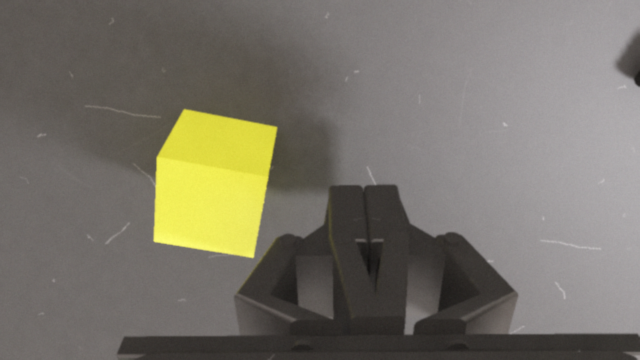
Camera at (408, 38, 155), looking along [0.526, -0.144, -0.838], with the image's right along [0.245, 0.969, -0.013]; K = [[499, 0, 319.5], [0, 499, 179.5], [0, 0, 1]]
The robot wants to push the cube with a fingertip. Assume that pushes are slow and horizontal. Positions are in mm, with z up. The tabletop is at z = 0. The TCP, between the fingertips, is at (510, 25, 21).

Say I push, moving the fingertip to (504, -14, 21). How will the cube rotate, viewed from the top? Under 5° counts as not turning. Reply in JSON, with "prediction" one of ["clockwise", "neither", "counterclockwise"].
{"prediction": "clockwise"}

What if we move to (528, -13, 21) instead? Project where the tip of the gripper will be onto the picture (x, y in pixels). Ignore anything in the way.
(268, 274)

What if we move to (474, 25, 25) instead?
(337, 127)
